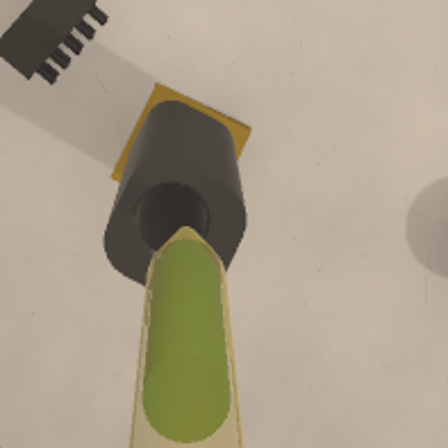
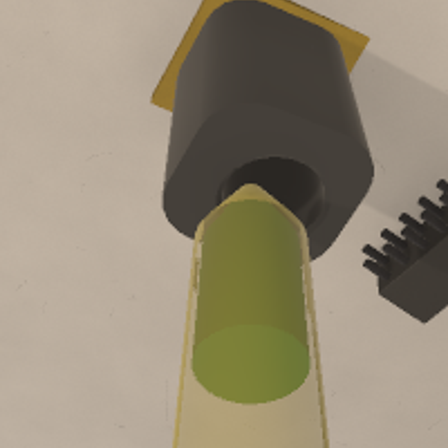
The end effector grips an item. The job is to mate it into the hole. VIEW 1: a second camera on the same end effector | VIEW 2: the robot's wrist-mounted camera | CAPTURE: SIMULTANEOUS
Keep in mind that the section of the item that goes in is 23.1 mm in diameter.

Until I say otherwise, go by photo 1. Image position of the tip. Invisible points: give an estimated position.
[186, 235]
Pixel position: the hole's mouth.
[171, 220]
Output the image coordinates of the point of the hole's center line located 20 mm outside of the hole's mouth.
[167, 256]
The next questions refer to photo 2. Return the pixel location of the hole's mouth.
[273, 201]
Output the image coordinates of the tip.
[250, 194]
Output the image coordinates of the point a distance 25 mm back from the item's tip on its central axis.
[250, 256]
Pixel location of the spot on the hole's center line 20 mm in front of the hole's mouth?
[277, 253]
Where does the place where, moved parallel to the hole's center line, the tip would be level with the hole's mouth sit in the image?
[250, 189]
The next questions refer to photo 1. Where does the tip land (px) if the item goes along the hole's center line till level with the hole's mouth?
[186, 231]
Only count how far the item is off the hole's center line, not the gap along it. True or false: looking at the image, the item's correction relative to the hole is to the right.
False
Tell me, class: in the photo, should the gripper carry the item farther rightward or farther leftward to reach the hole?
It should carry it farther leftward.
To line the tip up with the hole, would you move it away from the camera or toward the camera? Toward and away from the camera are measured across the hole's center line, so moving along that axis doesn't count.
Toward
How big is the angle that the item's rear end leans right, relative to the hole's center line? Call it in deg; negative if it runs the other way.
1
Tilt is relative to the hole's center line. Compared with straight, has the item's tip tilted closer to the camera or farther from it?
Closer to the camera.
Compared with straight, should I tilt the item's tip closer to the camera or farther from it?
Farther from the camera.
